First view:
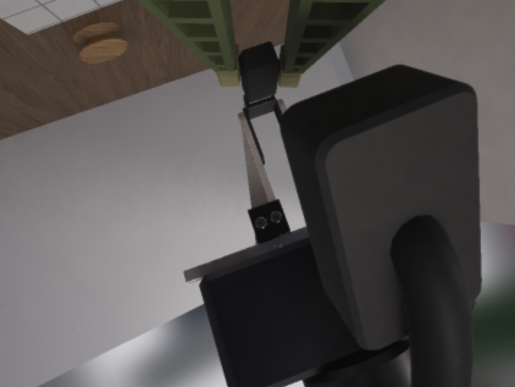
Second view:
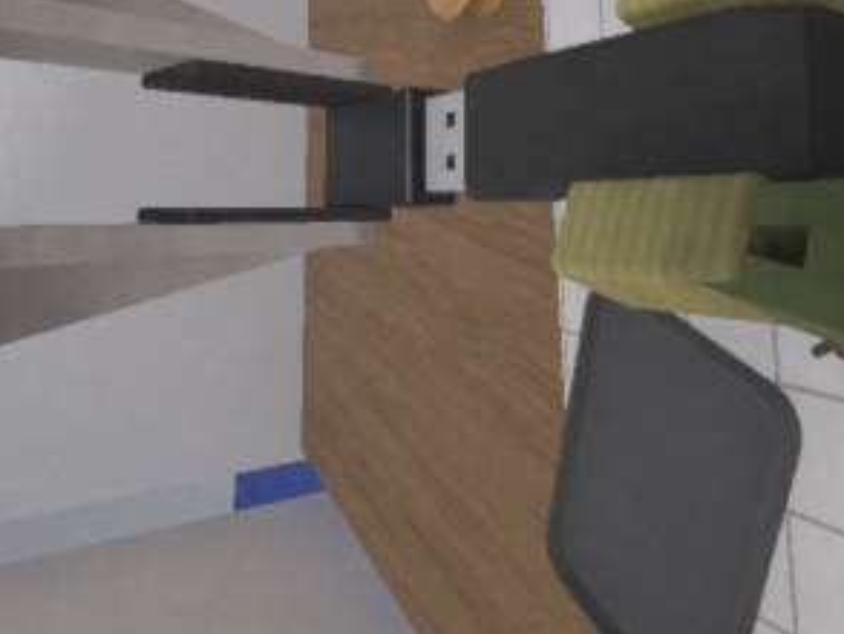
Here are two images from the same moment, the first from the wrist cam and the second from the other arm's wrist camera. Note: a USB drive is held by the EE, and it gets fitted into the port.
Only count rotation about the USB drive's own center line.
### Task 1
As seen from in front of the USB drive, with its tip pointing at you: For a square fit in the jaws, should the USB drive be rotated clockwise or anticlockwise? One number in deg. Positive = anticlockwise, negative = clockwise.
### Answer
20
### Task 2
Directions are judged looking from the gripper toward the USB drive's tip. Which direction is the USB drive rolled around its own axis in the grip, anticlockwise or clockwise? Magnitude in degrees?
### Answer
anticlockwise, 20°
